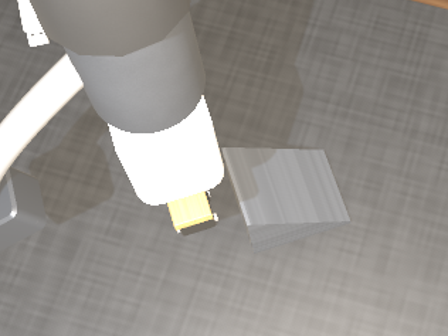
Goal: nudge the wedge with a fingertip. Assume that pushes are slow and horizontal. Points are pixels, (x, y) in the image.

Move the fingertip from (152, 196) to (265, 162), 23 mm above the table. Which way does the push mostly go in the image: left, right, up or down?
right

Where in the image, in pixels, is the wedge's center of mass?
(274, 196)

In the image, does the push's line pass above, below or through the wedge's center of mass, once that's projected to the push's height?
Above it

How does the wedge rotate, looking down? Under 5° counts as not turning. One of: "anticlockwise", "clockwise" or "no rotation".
clockwise
